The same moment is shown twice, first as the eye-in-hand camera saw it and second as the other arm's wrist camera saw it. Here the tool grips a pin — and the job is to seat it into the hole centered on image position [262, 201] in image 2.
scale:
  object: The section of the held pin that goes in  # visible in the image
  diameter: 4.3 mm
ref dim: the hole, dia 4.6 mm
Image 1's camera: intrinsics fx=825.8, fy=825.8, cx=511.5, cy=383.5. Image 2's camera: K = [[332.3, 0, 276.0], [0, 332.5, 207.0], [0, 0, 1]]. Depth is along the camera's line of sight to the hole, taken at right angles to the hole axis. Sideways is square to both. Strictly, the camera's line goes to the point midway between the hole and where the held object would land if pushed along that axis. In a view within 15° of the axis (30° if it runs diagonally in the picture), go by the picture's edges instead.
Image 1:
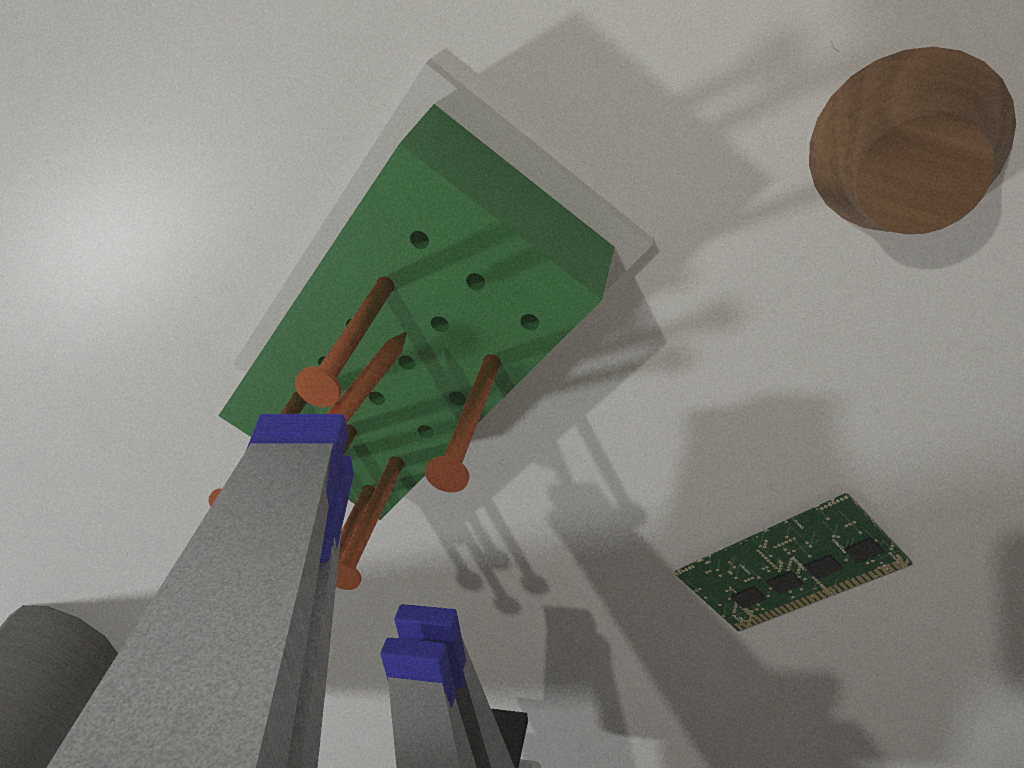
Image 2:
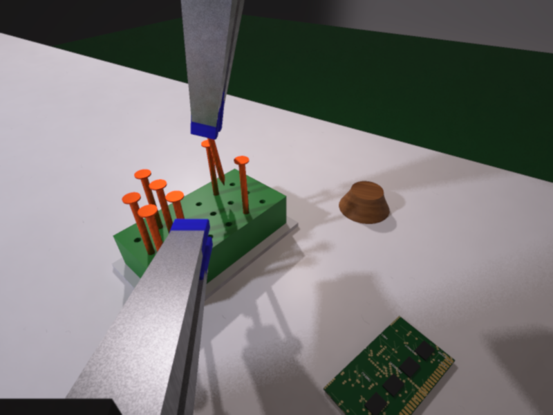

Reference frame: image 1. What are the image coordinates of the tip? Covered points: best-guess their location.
(405, 332)
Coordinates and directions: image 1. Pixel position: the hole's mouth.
(529, 322)
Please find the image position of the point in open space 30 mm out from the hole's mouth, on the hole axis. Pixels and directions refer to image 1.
(502, 398)
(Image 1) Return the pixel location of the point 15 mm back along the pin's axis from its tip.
(376, 368)
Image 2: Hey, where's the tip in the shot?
(224, 185)
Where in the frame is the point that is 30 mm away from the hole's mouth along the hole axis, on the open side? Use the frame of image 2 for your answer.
(260, 165)
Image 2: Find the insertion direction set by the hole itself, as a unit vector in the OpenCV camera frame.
[0.01, 0.77, 0.63]
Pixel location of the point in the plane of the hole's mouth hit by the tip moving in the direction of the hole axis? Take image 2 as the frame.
(225, 198)
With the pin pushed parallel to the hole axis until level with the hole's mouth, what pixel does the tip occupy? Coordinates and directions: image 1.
(420, 306)
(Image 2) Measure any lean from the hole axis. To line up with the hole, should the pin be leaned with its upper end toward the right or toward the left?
Its upper end should be leaned toward the right.
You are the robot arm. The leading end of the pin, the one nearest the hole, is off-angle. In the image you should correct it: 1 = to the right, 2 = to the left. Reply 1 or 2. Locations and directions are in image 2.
2
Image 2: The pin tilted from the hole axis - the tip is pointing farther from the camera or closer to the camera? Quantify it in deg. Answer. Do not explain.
1 deg closer
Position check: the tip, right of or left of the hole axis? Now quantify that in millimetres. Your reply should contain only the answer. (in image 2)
26 mm left
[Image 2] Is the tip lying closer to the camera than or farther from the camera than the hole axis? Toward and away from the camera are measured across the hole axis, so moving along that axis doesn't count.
Farther
